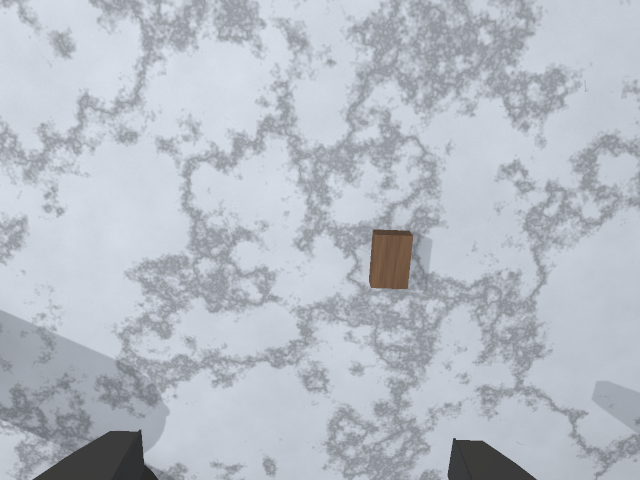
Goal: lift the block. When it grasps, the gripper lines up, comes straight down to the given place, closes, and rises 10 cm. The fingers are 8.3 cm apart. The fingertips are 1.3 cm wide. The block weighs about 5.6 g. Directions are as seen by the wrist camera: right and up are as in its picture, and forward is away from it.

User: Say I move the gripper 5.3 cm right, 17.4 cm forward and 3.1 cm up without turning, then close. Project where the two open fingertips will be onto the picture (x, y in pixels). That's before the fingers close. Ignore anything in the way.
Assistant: [328, 279] and [455, 283]

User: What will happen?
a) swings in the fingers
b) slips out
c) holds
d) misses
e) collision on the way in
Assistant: c
